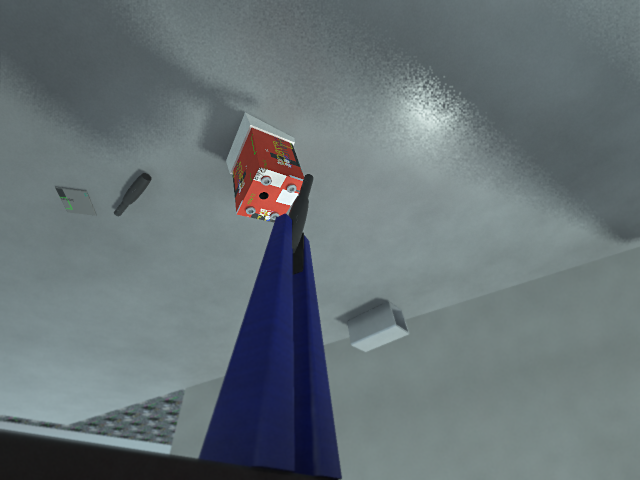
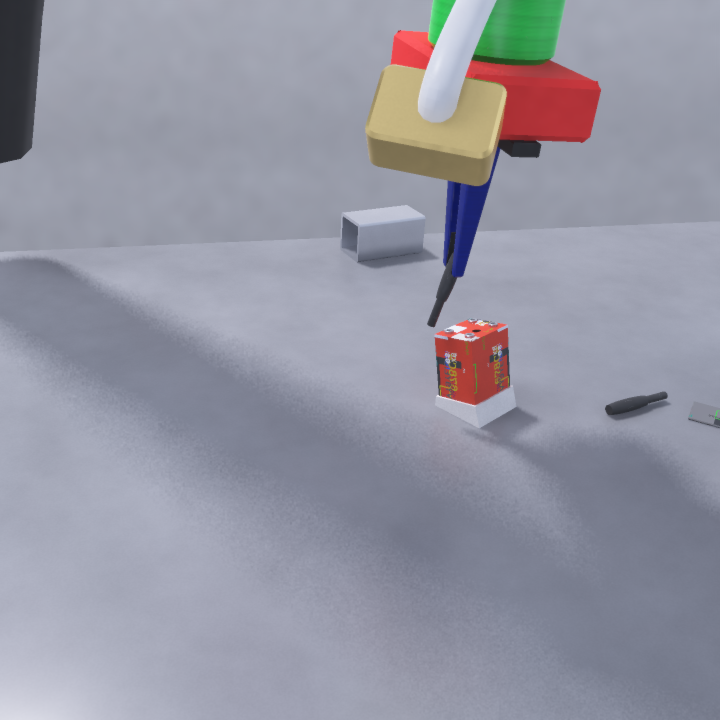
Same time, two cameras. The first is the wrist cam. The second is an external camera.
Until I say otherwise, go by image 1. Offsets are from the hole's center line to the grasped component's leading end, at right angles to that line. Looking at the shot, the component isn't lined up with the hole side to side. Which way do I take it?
Left

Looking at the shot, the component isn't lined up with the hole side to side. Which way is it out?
Right
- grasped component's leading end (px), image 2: [430, 325]
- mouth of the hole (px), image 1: [263, 195]
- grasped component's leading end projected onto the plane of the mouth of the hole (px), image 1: [305, 167]
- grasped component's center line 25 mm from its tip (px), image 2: [447, 281]
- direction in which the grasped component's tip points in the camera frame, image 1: [0.17, -0.77, 0.61]
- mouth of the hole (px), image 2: [476, 330]
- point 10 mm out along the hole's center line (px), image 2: [475, 312]
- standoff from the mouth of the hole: 8 mm

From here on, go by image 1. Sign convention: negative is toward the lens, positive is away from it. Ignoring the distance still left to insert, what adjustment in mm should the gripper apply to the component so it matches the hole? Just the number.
11

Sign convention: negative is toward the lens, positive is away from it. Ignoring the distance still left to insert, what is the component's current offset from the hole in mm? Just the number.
-11

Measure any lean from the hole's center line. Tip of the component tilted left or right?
Right
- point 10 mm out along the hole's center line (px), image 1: [266, 209]
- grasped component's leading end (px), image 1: [309, 177]
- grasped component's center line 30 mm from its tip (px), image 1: [294, 226]
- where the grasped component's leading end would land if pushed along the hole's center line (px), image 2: [431, 339]
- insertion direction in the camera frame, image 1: [-0.25, -0.76, 0.60]
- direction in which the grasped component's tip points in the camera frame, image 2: [-0.31, 0.86, 0.40]
